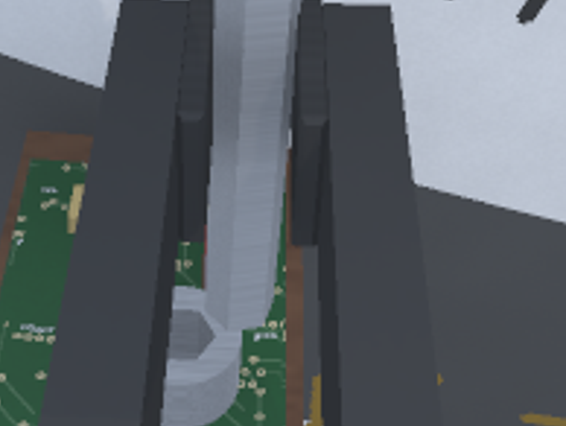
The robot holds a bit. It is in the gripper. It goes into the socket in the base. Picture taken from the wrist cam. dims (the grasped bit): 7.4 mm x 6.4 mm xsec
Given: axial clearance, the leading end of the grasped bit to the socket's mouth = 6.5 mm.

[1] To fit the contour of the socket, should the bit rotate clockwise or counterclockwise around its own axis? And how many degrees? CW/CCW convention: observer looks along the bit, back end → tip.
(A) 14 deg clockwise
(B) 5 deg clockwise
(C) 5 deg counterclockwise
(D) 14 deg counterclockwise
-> A

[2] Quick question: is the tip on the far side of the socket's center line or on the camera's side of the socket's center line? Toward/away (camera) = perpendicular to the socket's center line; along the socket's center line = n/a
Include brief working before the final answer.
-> Tip at (238, 308), socket at (178, 334)
Gap along the axis ≈ 6.5 mm
Pushed straight in, it lands at (236, 341)
Its miss has a component of 5.7 px towards the camera
Scale that way ≈ 7.12 px/mm
Offset = 5.7 / 7.12 = 0.8 mm
So: Camera's side

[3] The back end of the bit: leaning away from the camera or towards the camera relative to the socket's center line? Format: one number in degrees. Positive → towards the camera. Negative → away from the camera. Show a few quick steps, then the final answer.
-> If it were straight, the bit would be seen about 36° from end-on
It's seen about 36° from end-on
Its back end leans 36 - 36 = 0°
So: 0

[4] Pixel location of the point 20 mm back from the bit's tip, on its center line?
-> (246, 185)

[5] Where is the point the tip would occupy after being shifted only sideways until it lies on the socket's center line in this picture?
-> (179, 300)

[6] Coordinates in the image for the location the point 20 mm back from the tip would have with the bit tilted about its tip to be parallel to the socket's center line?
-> (246, 185)
